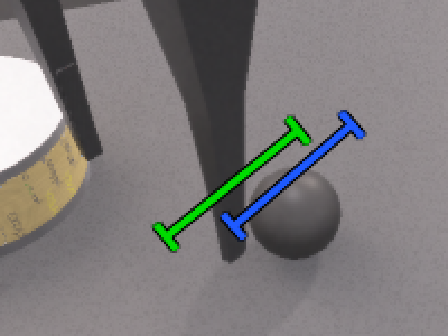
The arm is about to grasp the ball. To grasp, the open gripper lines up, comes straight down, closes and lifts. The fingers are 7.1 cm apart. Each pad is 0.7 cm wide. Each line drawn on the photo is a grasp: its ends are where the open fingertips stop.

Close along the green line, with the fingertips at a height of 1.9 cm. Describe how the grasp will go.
The fingers miss it, and close on air.
